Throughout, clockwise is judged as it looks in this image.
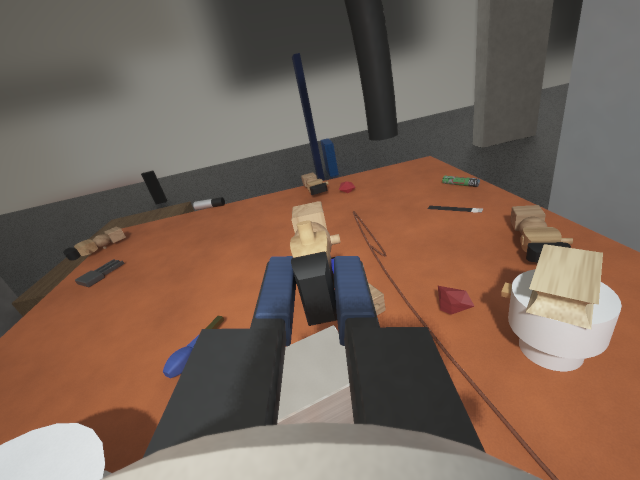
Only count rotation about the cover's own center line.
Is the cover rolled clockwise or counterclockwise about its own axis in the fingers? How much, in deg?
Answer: Counterclockwise, 11.7°
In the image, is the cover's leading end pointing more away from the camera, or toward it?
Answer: Away
